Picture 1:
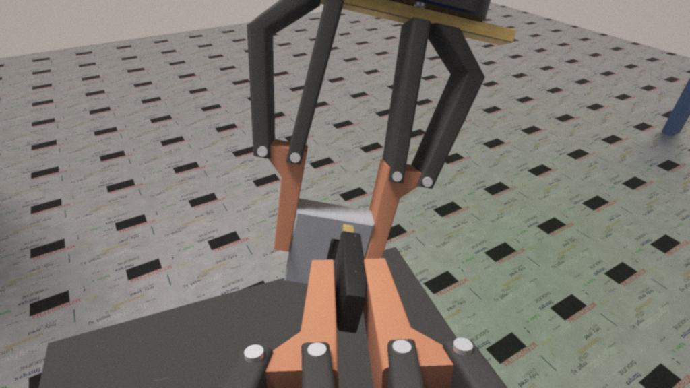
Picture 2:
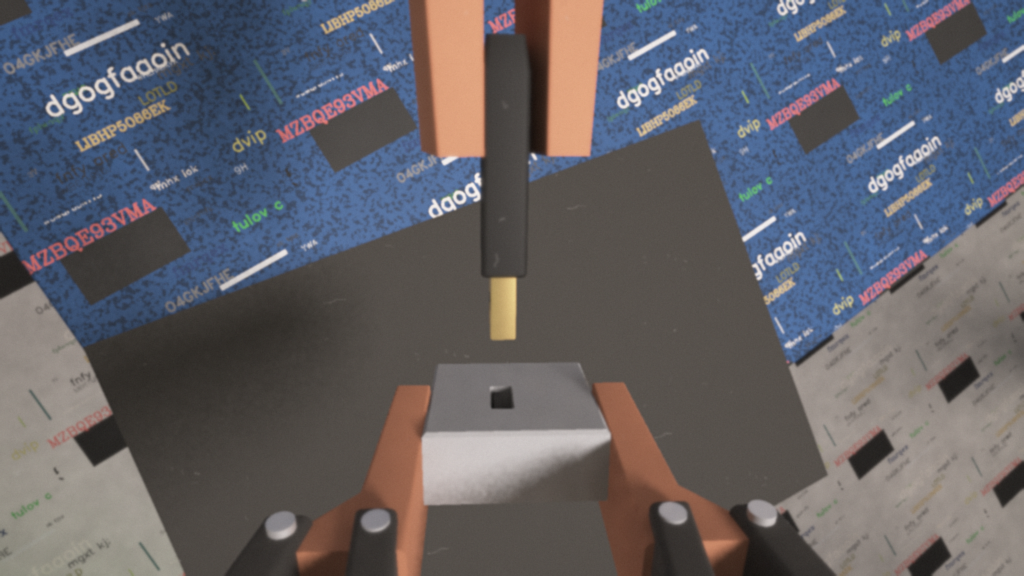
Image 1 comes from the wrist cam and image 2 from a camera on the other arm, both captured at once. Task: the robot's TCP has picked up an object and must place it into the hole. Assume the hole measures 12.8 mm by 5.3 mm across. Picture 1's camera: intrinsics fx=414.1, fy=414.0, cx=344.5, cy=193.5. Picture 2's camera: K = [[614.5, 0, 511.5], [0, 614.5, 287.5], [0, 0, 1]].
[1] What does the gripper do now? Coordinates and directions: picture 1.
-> Shift the object 6 mm left and 20 mm away from the camera. Then guide it straight in.
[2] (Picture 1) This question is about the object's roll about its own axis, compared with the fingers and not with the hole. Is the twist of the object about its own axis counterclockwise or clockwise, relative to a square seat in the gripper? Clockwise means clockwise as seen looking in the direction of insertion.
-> clockwise
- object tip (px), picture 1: (345, 236)
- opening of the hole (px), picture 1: (333, 250)
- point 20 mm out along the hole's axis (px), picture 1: (334, 272)
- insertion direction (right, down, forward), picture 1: [-0.04, -0.39, 0.92]
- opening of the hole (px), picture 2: (501, 397)
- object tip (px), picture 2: (501, 330)
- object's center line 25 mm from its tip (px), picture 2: (502, 196)
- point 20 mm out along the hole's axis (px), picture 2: (501, 313)
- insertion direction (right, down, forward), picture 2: [-0.01, 0.97, 0.24]
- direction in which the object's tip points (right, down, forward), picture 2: [-0.01, 0.97, 0.24]
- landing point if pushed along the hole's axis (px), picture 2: (501, 439)
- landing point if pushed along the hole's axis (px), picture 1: (343, 214)
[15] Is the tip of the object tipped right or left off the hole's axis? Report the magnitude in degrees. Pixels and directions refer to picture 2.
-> 0 degrees
